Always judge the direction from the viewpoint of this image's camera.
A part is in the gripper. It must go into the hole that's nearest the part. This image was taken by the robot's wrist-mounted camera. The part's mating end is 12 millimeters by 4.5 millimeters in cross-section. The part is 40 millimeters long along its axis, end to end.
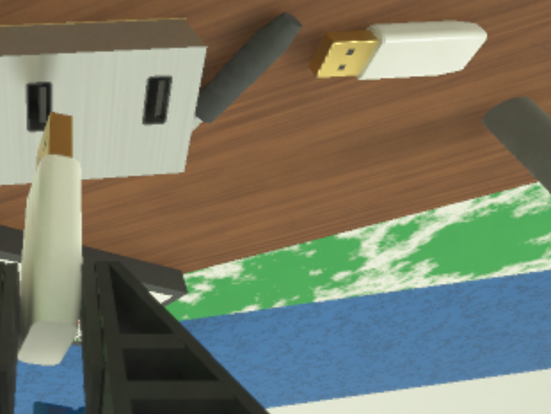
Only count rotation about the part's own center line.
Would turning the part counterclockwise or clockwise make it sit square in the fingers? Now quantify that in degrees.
counterclockwise, 13.5°
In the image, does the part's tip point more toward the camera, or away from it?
away
